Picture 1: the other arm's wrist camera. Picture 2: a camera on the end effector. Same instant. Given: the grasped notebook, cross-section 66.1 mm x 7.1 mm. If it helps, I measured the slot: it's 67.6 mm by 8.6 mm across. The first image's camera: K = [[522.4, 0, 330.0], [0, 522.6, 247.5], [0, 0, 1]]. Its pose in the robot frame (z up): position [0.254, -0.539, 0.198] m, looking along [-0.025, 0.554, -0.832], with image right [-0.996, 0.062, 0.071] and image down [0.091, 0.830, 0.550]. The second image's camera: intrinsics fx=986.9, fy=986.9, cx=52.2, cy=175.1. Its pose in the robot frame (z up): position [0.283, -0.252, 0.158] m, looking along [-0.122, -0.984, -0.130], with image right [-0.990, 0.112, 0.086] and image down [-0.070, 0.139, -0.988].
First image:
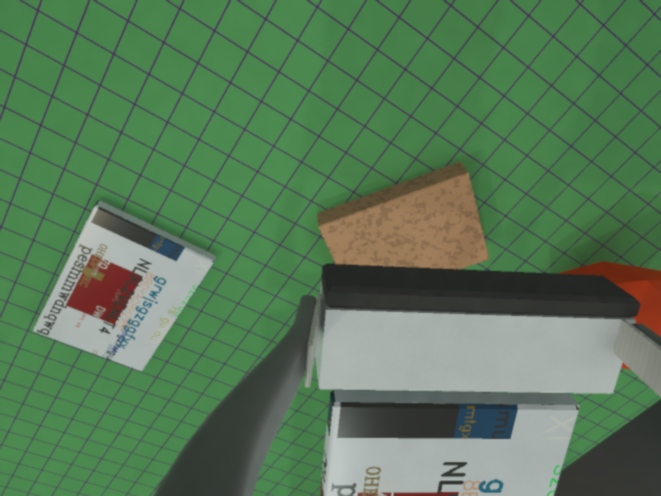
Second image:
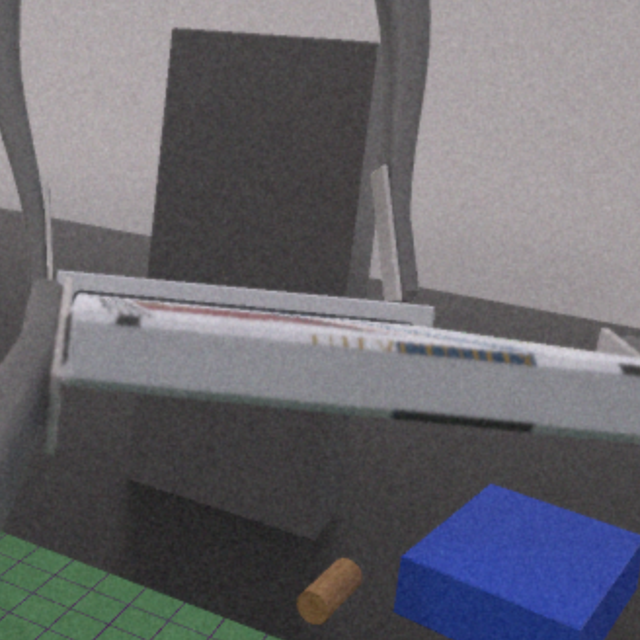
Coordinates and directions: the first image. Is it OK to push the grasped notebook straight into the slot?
Yes. It's lined up and straight, so slide it straight in.
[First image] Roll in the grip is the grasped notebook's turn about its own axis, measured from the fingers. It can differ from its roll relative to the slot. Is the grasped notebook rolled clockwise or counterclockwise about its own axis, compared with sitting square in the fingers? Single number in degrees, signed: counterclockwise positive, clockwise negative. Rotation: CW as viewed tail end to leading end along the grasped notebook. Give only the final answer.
0
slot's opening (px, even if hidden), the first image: (460, 374)
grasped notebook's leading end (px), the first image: (456, 397)
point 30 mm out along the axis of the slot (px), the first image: (442, 466)
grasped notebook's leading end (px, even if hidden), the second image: (247, 328)
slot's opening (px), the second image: (241, 327)
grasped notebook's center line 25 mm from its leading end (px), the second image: (272, 336)
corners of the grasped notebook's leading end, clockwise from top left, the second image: (78, 297), (422, 331), (420, 359), (75, 325)
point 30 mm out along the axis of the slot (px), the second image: (270, 336)
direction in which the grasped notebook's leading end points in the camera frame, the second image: [0.03, 0.10, 0.99]
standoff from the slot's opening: 7.0 mm
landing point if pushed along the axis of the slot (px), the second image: (242, 326)
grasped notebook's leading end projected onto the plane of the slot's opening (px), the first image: (460, 374)
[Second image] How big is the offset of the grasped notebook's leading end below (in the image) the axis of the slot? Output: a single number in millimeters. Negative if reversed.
-0.2
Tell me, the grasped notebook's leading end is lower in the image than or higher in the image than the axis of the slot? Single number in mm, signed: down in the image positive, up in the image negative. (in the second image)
-0.2
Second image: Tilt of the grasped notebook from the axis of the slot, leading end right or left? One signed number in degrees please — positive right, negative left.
0
